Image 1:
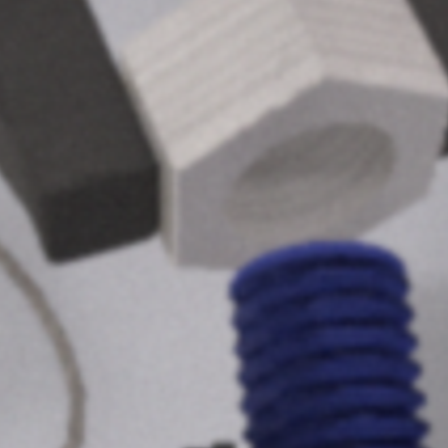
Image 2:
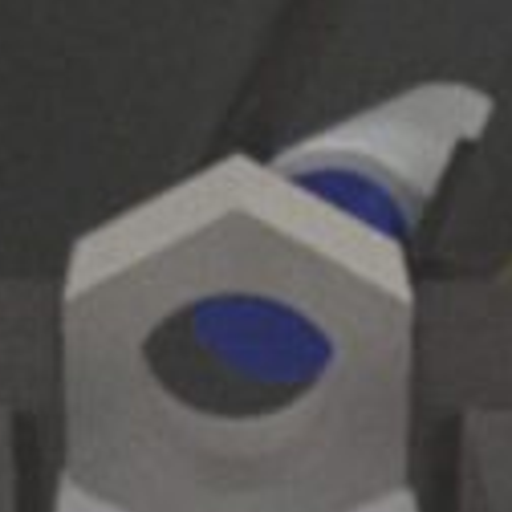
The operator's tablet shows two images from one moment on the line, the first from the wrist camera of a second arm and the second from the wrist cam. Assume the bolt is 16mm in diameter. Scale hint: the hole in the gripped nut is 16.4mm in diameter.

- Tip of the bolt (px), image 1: (317, 275)
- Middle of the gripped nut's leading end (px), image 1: (311, 184)
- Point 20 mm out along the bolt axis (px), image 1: (292, 68)
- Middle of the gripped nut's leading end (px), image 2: (237, 327)
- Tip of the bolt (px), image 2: (271, 291)
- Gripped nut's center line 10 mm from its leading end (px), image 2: (236, 376)
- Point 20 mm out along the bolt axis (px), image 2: (209, 339)
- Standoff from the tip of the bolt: 9.2 mm
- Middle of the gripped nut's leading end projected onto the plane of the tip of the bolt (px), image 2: (264, 306)
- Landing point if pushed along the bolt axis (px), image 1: (322, 281)
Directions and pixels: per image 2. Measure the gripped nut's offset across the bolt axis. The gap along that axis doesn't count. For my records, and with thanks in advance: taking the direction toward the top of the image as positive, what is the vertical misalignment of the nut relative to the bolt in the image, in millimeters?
-1.3 mm
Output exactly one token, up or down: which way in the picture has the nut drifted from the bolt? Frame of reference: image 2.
down
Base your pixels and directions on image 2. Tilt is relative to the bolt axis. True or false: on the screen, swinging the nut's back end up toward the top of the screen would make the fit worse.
False
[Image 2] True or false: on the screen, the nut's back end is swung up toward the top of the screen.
False
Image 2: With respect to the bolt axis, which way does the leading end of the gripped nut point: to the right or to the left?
Left
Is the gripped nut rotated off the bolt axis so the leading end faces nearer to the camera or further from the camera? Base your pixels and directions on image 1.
Nearer
